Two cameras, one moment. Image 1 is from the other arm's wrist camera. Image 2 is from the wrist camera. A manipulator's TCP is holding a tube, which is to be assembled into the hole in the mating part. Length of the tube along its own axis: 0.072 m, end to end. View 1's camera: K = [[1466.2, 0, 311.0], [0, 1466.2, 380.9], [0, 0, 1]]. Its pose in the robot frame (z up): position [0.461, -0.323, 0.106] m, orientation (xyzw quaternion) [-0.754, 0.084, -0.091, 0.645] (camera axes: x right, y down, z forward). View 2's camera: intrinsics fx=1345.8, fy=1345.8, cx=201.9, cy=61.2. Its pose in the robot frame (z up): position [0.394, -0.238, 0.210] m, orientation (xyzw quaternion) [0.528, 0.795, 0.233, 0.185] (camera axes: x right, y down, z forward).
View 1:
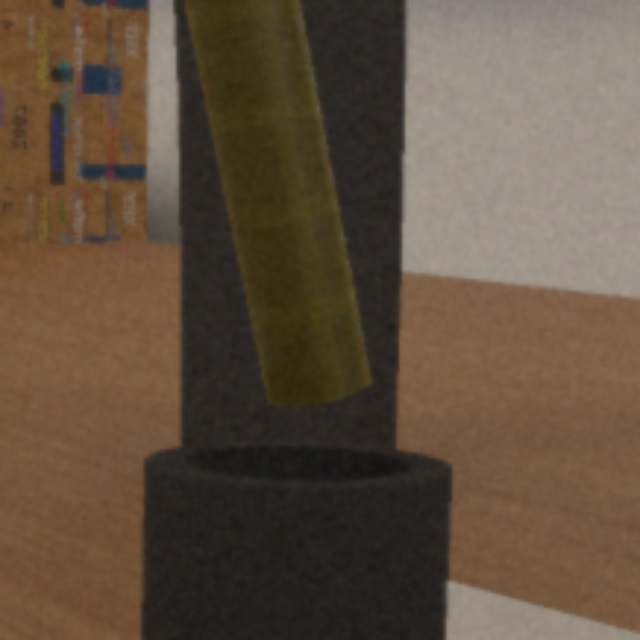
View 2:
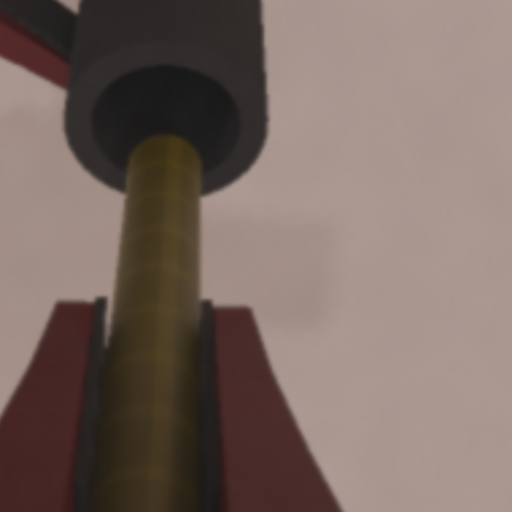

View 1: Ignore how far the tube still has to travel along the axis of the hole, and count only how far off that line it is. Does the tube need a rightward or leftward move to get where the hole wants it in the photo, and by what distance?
Leftward, 1.5 mm

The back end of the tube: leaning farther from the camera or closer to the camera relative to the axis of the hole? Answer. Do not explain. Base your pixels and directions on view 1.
Closer

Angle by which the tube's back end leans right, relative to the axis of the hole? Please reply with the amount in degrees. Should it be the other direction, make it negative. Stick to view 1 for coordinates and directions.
-12.5

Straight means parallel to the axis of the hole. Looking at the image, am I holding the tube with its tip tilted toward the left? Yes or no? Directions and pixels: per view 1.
No

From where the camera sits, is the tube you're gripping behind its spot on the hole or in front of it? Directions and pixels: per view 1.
Behind

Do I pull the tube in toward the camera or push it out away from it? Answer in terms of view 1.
Pull it in toward the camera, 1.1 mm.
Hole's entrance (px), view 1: (298,462)
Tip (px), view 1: (319,389)
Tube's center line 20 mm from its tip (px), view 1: (270,143)
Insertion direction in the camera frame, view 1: [-0.03, 0.99, 0.10]
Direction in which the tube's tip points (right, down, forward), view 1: [0.19, 0.95, 0.25]
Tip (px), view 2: (164,168)
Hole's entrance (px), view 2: (165,125)
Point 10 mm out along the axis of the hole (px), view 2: (163,180)
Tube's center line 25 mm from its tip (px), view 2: (158,276)
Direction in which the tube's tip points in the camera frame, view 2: [0.00, -0.36, 0.93]
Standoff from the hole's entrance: 5.8 mm
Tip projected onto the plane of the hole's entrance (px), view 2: (166,137)
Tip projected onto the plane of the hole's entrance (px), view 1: (317,460)
